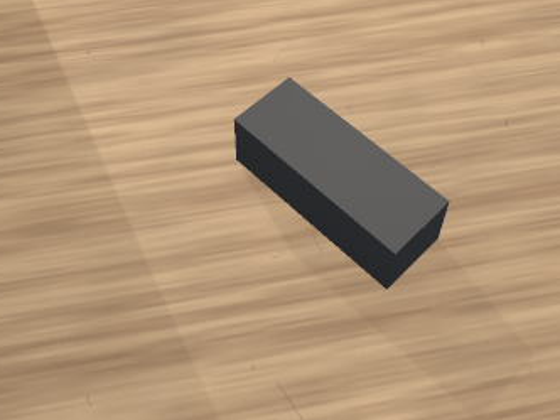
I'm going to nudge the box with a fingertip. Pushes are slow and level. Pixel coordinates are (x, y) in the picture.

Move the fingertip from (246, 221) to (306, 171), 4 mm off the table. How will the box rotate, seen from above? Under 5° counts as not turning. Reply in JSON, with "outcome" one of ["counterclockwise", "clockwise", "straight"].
{"outcome": "clockwise"}
